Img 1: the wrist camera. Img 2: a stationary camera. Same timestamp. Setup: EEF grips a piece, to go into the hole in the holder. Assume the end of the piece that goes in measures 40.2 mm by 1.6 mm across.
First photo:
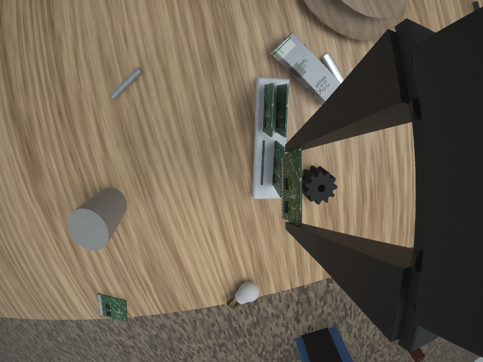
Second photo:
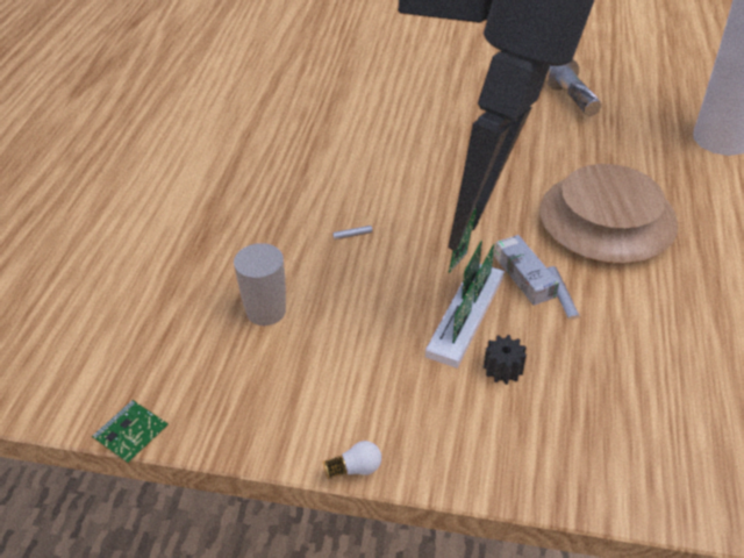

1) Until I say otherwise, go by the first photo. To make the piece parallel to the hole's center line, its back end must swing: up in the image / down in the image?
Down
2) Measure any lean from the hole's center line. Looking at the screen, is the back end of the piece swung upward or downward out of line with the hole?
upward
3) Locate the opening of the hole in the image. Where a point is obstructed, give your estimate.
(262, 163)
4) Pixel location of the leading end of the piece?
(282, 187)
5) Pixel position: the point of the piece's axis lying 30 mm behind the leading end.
(296, 186)
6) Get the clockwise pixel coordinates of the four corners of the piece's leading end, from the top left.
(281, 156), (283, 156), (283, 217), (281, 217)
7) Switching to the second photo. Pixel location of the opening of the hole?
(449, 321)
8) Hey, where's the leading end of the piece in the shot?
(457, 263)
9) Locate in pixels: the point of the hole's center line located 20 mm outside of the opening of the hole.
(451, 304)
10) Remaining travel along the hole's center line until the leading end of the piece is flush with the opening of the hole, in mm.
66.2 mm
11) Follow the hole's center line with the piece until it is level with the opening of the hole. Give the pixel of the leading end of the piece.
(452, 322)
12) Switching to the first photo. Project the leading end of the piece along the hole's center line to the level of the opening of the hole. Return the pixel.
(265, 162)
